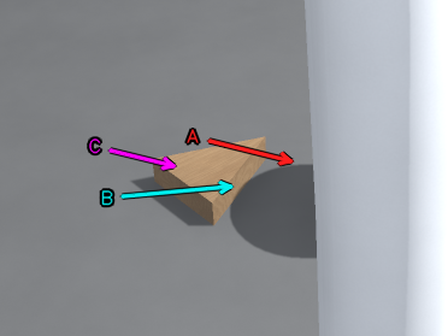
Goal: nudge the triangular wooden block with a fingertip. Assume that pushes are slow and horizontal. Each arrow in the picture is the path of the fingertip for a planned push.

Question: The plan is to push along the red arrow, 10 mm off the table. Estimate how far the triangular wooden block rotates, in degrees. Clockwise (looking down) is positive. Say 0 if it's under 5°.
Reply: 25
